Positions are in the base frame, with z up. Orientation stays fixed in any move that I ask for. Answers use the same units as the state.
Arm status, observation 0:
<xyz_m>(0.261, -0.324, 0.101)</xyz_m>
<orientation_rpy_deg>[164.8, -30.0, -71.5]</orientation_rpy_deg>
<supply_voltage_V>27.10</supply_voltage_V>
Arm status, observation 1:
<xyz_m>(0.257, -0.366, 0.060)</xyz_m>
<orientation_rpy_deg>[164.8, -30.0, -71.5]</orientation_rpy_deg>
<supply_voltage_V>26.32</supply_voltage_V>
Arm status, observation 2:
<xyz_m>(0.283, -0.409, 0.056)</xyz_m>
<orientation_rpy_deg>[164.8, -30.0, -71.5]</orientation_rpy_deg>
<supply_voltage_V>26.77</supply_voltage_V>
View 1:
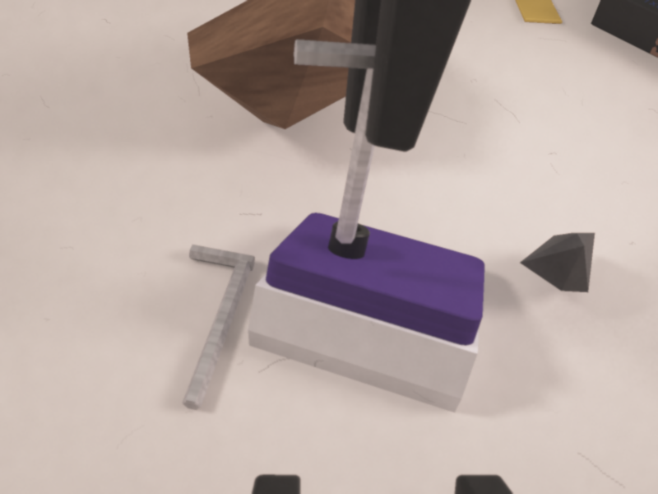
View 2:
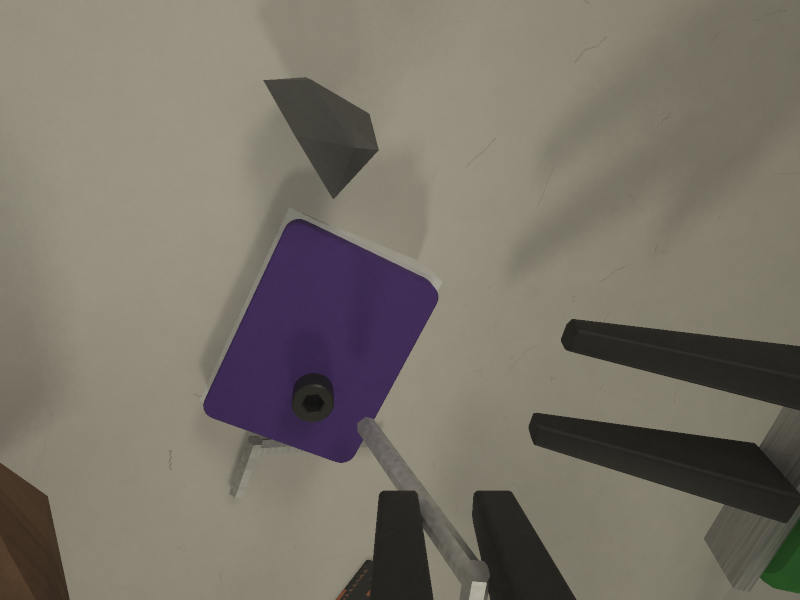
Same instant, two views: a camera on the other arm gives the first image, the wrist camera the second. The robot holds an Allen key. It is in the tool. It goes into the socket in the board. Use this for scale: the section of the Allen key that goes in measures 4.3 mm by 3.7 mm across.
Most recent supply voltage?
26.77 V

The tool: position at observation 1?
(0.257, -0.366, 0.060)

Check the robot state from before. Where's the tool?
(0.283, -0.409, 0.056)
